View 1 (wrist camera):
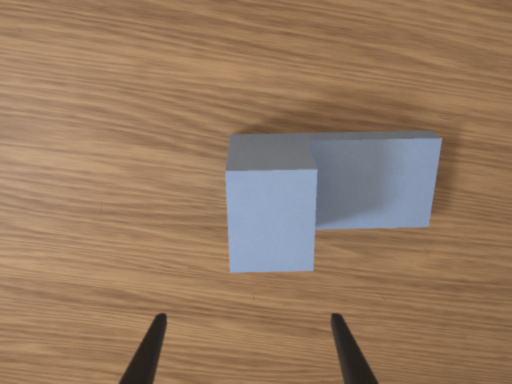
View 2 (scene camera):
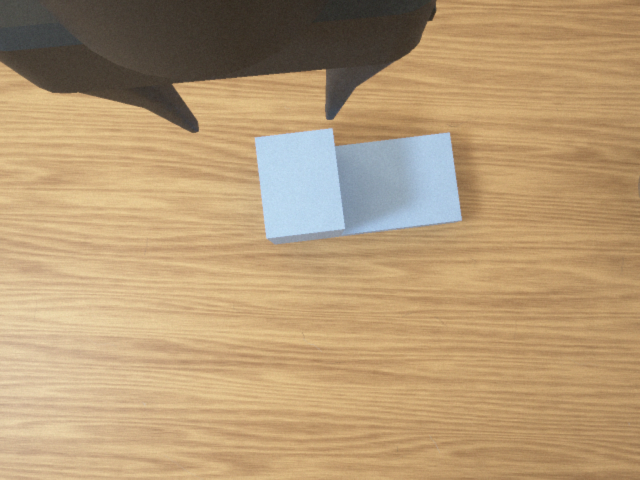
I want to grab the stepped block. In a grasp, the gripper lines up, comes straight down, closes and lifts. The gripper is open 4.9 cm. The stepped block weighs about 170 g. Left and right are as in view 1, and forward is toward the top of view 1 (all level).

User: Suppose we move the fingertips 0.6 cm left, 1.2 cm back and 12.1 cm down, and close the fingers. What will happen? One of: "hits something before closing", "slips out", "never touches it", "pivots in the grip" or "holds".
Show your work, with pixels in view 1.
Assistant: Open fingertips: (194, 193) and (283, 193)
Their height above the table: 2.1 cm
Way in: a finger hits the stepped block at (289, 221).
Answer: hits something before closing

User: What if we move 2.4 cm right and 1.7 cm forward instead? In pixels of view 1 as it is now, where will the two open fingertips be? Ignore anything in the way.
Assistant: (248, 268) and (419, 268)

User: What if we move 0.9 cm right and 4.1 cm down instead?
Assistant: (208, 248) and (336, 248)

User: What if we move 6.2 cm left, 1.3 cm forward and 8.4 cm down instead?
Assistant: (57, 175) and (166, 176)

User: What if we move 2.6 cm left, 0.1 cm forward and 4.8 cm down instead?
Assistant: (119, 238) and (244, 238)
